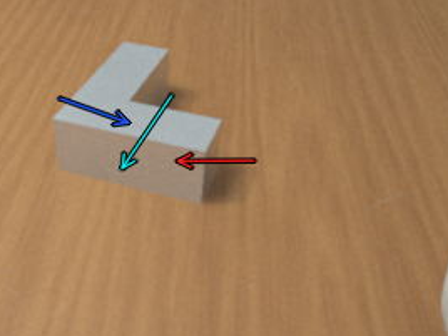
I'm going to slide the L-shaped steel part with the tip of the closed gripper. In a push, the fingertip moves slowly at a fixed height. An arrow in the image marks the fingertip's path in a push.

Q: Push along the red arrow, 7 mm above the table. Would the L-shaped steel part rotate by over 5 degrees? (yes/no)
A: yes
